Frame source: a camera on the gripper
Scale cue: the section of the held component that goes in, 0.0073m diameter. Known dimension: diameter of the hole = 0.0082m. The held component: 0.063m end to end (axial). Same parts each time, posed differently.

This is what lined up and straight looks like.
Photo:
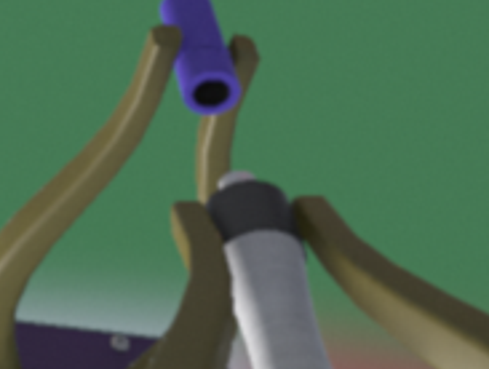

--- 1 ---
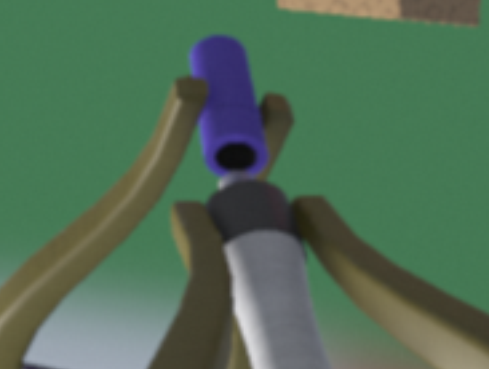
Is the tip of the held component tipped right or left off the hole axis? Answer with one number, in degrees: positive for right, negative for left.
-5

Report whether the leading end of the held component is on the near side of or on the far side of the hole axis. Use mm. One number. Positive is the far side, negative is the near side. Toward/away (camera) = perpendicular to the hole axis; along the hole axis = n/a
2.7

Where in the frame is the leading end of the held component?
[237, 183]

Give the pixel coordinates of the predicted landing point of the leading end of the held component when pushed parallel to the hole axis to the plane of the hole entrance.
[235, 167]

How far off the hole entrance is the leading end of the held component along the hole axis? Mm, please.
3.9 mm

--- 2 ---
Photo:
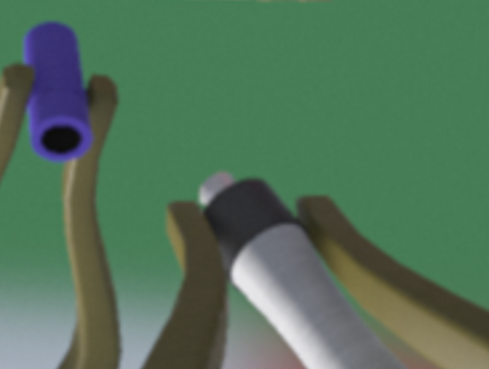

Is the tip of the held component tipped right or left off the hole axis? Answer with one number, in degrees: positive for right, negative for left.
-20

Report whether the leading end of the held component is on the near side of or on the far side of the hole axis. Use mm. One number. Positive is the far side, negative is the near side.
8.1

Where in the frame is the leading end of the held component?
[215, 186]

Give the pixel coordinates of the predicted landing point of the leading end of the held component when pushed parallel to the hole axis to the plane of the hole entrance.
[205, 147]

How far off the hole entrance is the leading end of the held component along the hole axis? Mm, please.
9.6 mm
